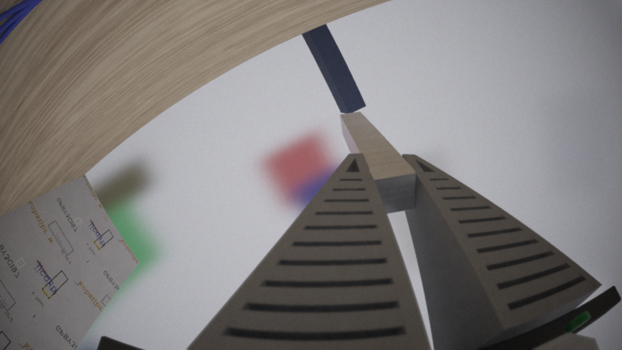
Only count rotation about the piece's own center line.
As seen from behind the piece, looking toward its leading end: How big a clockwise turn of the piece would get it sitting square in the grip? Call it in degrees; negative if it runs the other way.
+9.8
